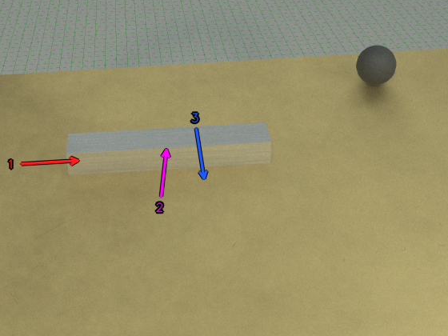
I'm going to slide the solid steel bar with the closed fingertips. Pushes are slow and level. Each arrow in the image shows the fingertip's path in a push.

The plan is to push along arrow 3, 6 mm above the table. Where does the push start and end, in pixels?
From [196, 128] to [204, 178]

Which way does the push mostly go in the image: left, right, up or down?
down

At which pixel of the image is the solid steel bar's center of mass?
[169, 148]

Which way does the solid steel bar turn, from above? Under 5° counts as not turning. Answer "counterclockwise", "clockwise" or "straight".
clockwise
